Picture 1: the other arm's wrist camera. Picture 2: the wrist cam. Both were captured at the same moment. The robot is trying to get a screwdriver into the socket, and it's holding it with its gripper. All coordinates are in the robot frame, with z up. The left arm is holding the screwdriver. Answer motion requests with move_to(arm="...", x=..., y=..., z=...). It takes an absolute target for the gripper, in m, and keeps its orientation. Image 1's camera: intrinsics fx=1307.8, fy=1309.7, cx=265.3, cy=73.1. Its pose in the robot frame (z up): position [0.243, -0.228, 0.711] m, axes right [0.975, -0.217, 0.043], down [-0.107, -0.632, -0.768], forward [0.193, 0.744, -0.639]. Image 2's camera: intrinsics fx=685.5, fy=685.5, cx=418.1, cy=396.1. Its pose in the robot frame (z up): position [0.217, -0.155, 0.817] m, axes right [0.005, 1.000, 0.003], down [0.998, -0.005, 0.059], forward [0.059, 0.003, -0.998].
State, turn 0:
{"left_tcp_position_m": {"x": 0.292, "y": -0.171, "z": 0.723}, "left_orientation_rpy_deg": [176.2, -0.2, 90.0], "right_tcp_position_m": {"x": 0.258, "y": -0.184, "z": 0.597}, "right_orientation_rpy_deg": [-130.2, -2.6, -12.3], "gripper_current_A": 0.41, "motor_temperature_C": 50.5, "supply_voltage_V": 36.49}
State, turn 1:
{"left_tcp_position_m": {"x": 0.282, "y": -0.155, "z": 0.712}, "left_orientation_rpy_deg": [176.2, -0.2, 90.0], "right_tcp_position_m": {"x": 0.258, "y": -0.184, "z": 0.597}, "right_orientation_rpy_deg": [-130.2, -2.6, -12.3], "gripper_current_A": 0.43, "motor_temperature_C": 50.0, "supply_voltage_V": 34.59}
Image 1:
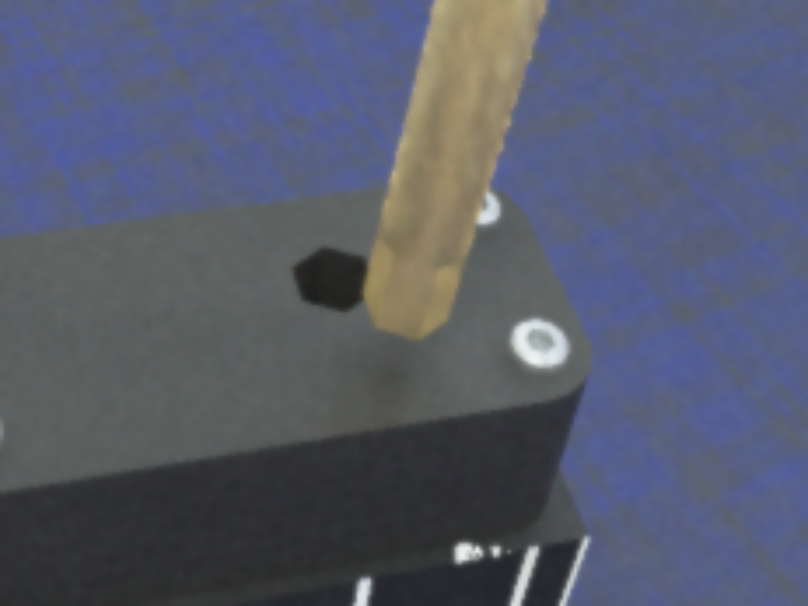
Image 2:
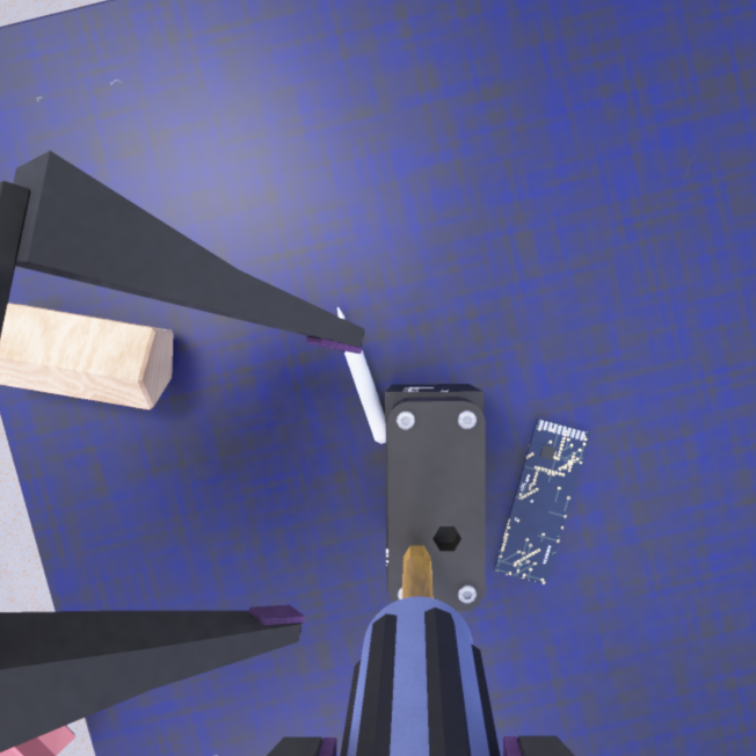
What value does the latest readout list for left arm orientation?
[176.2, -0.2, 90.0]
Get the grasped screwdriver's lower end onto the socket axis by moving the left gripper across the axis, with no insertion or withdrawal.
move_to(arm="left", x=0.278, y=-0.146, z=0.712)
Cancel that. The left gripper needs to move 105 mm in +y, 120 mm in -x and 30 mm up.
move_to(arm="left", x=0.162, y=-0.050, z=0.742)
